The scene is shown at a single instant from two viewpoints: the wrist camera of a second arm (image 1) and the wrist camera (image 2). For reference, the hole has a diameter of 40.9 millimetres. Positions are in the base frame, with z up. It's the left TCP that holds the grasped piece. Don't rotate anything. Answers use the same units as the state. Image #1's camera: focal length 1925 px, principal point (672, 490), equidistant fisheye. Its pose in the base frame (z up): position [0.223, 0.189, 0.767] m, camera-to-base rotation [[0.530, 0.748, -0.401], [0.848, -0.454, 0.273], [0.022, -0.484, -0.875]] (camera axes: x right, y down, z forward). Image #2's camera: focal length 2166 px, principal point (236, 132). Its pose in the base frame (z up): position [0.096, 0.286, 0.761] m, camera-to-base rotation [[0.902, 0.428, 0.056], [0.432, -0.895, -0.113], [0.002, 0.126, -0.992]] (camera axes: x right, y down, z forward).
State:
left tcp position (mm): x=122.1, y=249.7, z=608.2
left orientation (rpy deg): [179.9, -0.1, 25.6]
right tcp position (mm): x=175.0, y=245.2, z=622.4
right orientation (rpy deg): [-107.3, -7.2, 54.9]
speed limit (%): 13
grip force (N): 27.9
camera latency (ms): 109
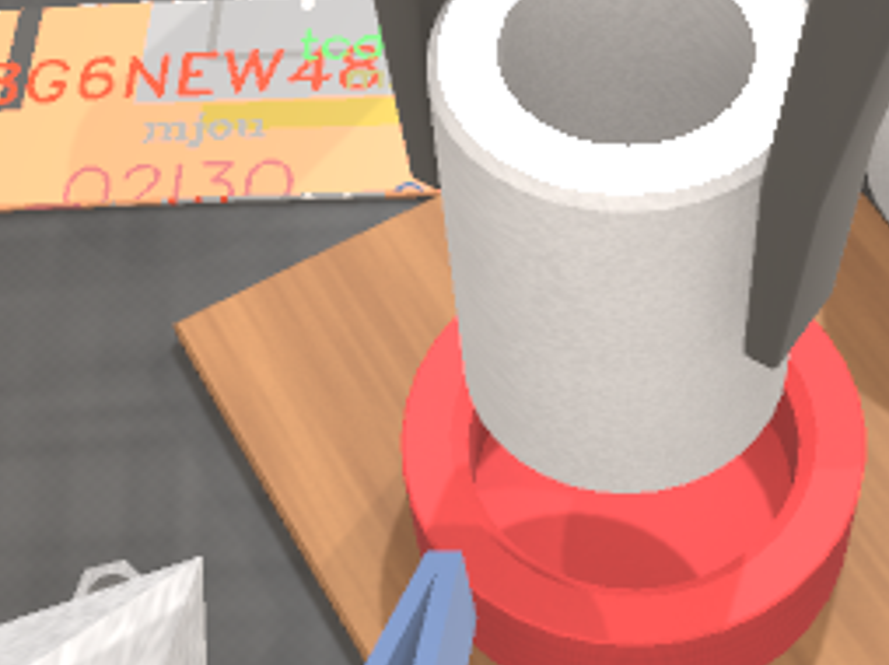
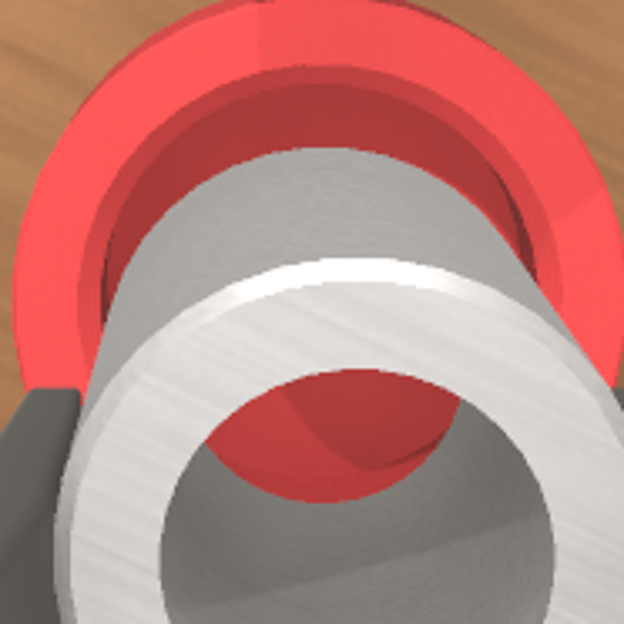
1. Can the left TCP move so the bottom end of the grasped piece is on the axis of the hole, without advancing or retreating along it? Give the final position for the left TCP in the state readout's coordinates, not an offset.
x=122.1, y=250.9, z=608.2
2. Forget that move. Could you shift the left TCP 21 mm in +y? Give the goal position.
x=122.1, y=270.7, z=608.2
